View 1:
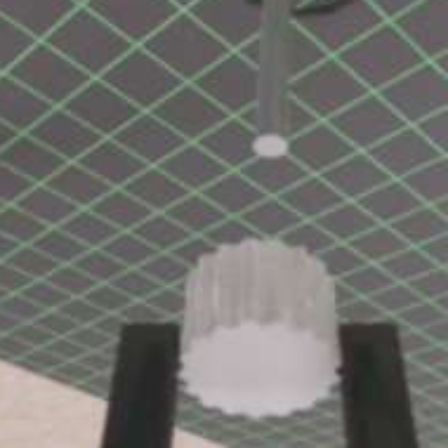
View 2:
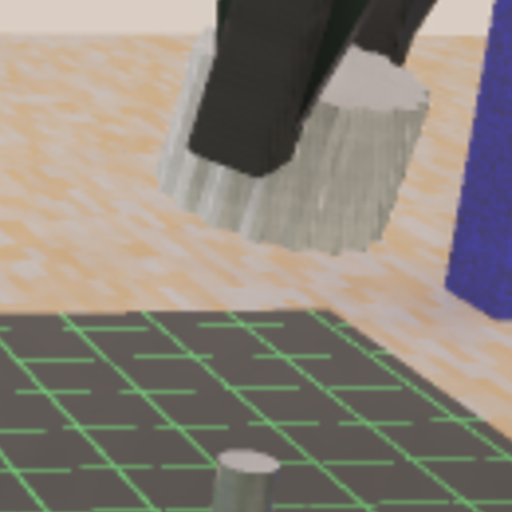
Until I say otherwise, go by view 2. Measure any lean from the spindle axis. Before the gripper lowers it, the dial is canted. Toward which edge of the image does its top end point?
Right
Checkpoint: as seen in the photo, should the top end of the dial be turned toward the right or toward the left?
left
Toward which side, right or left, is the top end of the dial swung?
right
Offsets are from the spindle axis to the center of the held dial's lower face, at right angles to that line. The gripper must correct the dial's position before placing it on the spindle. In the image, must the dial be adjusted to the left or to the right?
To the right
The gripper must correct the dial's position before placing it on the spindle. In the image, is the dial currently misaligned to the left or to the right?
To the left
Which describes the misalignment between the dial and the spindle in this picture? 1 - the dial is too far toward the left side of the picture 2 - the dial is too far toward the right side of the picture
1
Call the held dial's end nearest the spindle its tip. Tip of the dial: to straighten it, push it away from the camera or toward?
Toward
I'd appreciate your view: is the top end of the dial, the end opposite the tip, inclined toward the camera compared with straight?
Yes
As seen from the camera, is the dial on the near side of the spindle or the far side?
far
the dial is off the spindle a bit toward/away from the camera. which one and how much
away, 2 mm
